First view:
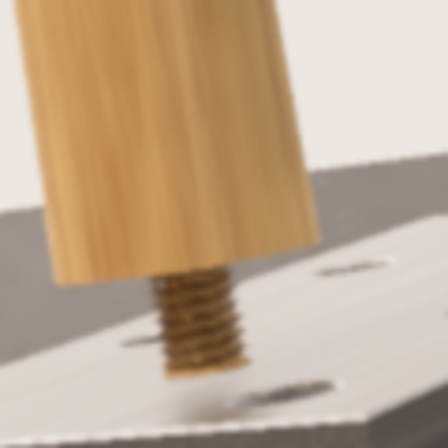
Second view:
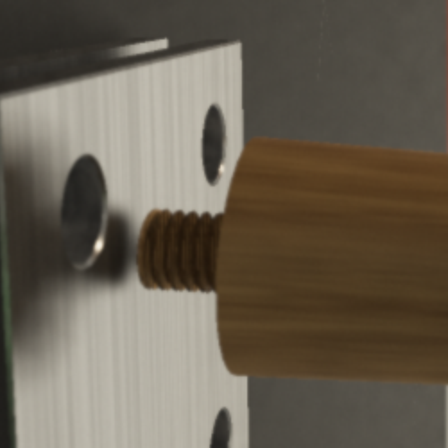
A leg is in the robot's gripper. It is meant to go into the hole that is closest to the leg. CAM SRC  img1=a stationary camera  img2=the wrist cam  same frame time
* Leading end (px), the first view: (207, 371)
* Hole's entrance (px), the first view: (284, 394)
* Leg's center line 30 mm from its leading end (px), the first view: (159, 90)
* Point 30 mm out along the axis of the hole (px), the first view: (231, 101)
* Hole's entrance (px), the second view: (85, 211)
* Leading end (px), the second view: (149, 248)
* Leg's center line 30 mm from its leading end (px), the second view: (401, 264)
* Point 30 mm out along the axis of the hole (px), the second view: (367, 218)
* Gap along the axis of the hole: 2 mm
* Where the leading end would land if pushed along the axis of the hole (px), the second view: (135, 248)
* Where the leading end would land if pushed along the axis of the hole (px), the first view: (210, 387)
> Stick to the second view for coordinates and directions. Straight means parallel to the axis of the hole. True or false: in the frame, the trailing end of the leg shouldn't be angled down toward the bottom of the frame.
True
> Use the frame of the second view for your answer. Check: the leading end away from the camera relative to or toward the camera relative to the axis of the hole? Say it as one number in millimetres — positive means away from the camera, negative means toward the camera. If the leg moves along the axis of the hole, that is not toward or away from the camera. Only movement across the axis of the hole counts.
15
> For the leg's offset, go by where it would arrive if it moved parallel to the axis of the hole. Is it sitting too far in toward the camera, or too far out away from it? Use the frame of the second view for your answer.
Too far out away from it
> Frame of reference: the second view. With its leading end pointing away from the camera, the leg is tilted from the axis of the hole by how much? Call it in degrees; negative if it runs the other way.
-1.1
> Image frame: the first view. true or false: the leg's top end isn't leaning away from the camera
false
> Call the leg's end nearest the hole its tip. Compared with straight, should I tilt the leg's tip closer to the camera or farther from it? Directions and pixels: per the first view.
Farther from the camera.
